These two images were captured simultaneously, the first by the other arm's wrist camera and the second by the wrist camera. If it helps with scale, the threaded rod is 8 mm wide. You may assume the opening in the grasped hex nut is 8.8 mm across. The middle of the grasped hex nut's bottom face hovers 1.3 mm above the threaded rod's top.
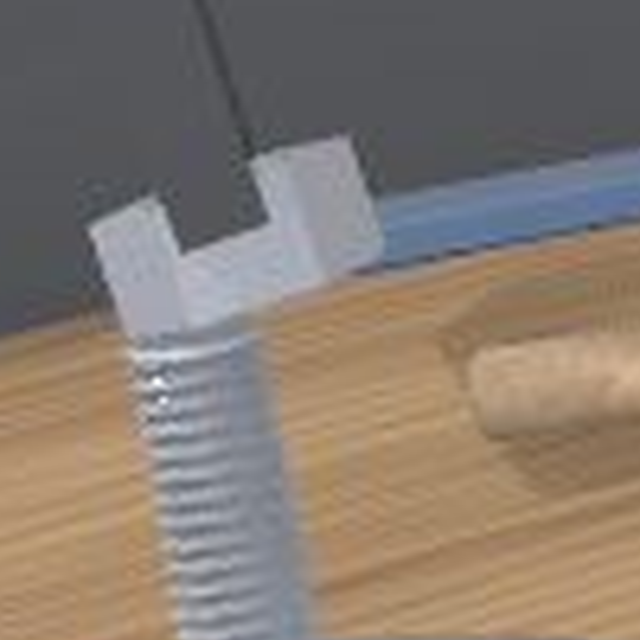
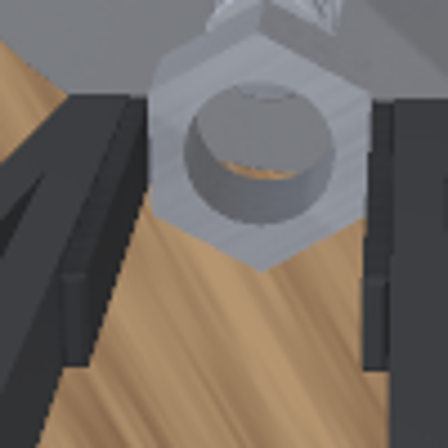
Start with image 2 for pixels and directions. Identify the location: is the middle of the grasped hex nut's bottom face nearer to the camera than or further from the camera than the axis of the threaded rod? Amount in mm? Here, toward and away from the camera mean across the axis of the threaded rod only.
further, 4 mm
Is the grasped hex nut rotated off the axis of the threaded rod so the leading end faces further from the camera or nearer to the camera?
further
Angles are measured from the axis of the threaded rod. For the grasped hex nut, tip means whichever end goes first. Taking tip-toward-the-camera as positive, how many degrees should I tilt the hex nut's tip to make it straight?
10 degrees
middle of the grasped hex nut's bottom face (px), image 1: [259, 299]
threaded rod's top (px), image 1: [193, 335]
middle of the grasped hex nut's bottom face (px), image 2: [267, 112]
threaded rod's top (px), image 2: [266, 47]
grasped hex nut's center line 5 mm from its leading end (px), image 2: [261, 142]
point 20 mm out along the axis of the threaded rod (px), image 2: [210, 227]
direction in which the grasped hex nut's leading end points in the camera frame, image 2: [0.00, -0.19, 0.98]
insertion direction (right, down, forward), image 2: [0.08, -0.34, 0.94]
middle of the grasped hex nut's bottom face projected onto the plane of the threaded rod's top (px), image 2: [270, 102]
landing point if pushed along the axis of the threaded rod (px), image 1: [263, 321]
